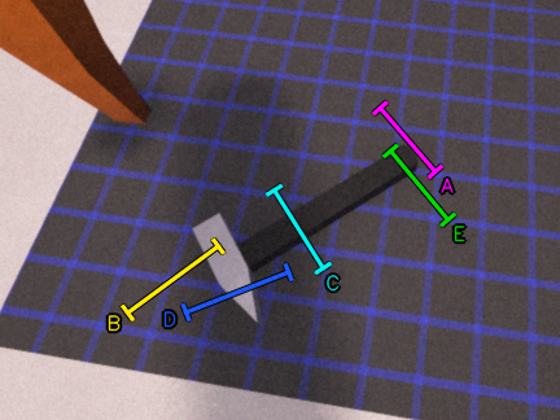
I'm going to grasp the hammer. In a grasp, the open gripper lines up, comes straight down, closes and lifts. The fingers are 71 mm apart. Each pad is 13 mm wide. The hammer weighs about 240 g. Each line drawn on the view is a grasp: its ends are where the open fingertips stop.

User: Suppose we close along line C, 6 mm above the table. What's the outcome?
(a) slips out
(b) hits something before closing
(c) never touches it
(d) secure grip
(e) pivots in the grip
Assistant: d
